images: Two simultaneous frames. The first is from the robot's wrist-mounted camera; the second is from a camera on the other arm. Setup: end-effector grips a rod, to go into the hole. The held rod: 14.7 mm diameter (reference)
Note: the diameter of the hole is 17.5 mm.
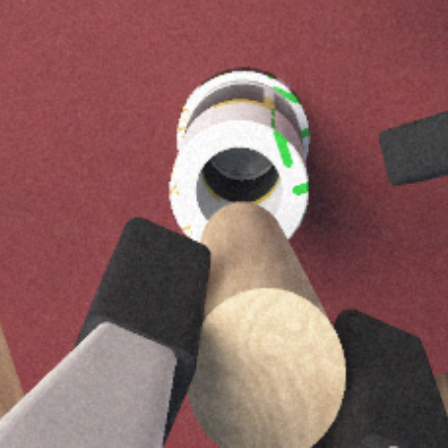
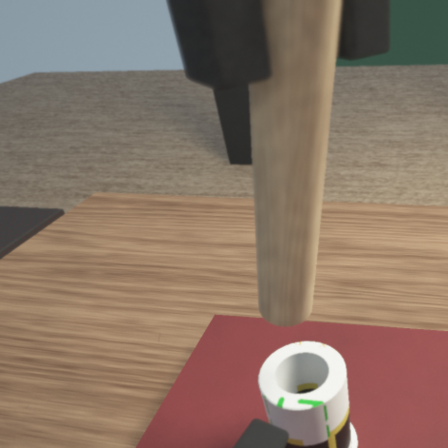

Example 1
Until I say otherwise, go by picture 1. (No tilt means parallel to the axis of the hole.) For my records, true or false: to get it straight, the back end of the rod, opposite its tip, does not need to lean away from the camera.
False
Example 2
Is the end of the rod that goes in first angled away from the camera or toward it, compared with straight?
away
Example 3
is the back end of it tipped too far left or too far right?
right
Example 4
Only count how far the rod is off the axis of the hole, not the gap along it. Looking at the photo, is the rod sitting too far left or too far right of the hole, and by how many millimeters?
Too far right, 1.3 mm
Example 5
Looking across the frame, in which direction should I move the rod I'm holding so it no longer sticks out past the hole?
To the left.
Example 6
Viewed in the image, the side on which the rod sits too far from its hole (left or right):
Right
